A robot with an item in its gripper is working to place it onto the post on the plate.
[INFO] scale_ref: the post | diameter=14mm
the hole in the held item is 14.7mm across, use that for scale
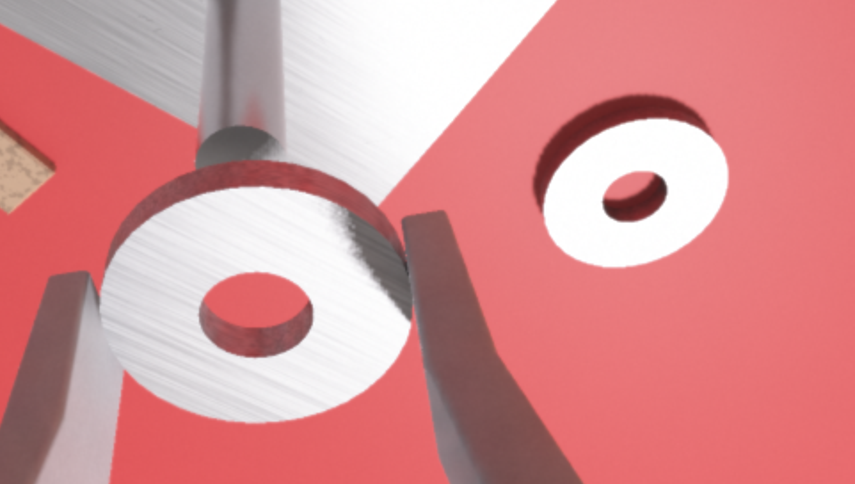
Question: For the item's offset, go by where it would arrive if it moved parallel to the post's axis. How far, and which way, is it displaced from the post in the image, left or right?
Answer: 2.2 mm right

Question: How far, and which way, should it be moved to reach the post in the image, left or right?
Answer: 2.2 mm left
